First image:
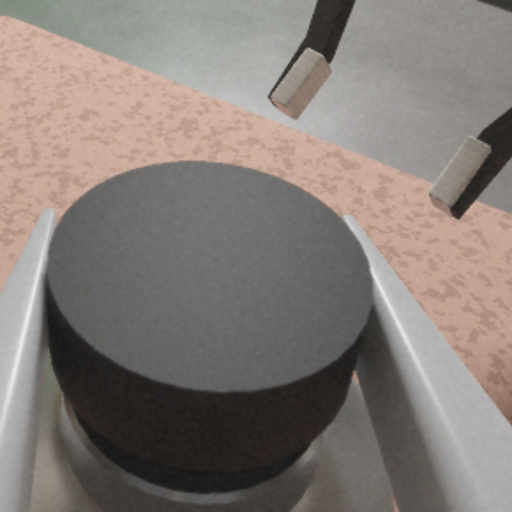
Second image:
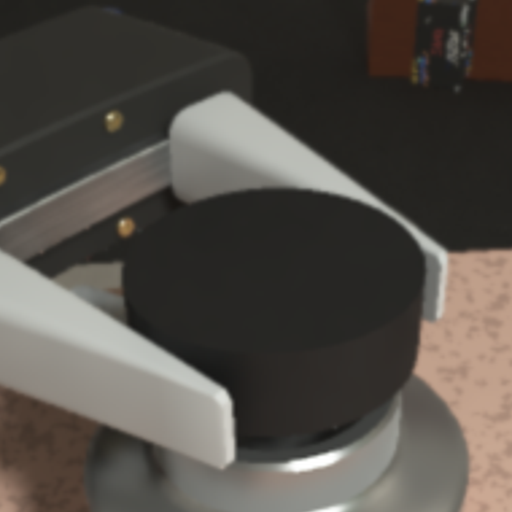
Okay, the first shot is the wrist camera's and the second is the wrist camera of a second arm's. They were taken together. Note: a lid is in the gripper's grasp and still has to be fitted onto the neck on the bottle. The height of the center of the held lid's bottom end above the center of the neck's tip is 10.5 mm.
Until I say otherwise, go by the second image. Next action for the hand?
It's lined up and straight, so guide it straight on.
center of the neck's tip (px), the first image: [196, 370]
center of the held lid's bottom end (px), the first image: [201, 332]
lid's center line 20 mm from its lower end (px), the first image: [210, 255]
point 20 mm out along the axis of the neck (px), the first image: [205, 299]
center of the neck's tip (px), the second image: [273, 379]
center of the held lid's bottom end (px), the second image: [275, 341]
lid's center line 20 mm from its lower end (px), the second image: [273, 261]
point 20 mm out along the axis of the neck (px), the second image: [272, 303]
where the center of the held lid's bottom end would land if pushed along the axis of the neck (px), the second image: [275, 380]
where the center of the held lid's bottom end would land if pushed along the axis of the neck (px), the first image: [196, 368]
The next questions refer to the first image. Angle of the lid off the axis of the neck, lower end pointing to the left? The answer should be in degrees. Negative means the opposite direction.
0
